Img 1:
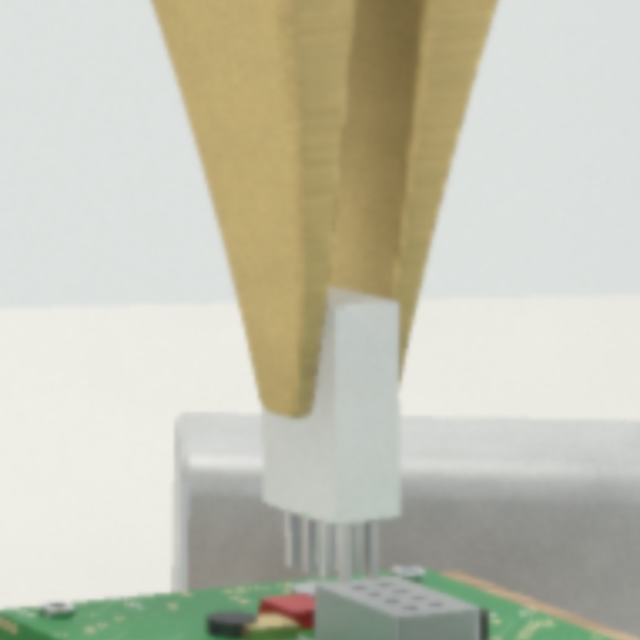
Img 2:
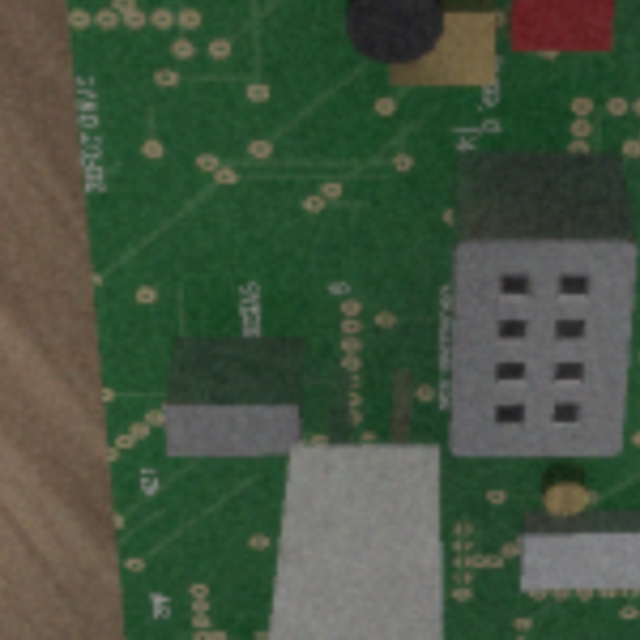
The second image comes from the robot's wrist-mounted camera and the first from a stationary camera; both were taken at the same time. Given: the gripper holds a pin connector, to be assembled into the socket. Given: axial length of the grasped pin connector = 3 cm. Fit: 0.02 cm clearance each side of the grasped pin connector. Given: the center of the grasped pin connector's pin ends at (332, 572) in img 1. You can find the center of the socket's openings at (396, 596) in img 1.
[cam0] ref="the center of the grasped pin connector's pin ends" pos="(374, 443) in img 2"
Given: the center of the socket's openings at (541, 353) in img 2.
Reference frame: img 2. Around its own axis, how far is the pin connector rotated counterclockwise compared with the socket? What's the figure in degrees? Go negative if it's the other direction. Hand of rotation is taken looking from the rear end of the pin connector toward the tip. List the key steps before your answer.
Across its tip, its midline runs from (335, 443) to (413, 443)
Matched to the socket, that would run from (335, 443) to (413, 444)
So it's rolled about 1° counterclockwise
So: +1
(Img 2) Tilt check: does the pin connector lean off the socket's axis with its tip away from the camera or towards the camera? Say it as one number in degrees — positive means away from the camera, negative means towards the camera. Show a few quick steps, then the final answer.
Tip at (374, 443)
10 mm back along its center line: (365, 595)
If it were straight, that would be at (369, 599)
The difference has a component of 4.4 px towards the camera
At about 12.58 px/mm, that's 4.4 / 12.58 = 0.3 mm
Its rear end leans asin(0.3 / 10) = 2° that way, so its tip points away from the camera
So: +2
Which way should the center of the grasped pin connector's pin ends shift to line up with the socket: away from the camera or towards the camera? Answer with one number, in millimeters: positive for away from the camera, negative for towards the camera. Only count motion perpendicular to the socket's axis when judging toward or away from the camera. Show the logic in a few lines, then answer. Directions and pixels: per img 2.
Img 2: tip at (374, 443), socket at (541, 353)
Img 1: tip at (332, 572), socket at (396, 596)
Let g be the gap along the axis, d the offset away from img 2's camera, and s the offset to the right in img 2
s ≈ -10.1 mm
In img 2 it looks 4.3 mm out along the axis: 0.74 g + 0.68 d + 0.04 s = 4.3
In img 1 it looks 2.3 mm out along the axis: 0.98 g - 0.18 d + 0.12 s = 2.3
Solving: g = 4.0 mm, d = 2.5 mm
So: -2.5
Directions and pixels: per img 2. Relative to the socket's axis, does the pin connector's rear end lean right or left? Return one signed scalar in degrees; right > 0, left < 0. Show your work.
Tip at (374, 443)
10 mm back along its center line: (365, 595)
If it were straight, that would be at (369, 599)
The difference has a component of 4.3 px left
At about 18.58 px/mm, that's 4.3 / 18.58 = 0.2 mm
Its rear end leans asin(0.2 / 10) = 1° that way, so its tip points right
So: -1
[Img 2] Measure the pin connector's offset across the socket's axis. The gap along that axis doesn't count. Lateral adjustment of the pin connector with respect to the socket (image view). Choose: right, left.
Right
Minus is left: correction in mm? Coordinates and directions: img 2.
10.1 mm
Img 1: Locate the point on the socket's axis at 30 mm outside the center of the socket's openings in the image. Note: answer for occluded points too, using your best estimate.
(403, 326)
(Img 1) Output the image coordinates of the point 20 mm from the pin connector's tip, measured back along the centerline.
(329, 390)
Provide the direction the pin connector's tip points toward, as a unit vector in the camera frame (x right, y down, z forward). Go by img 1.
[0.03, 0.99, 0.13]
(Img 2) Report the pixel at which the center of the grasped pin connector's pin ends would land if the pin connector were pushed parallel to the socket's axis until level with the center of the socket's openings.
(376, 387)
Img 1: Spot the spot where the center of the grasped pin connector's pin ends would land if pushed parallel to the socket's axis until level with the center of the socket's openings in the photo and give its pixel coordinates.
(331, 609)
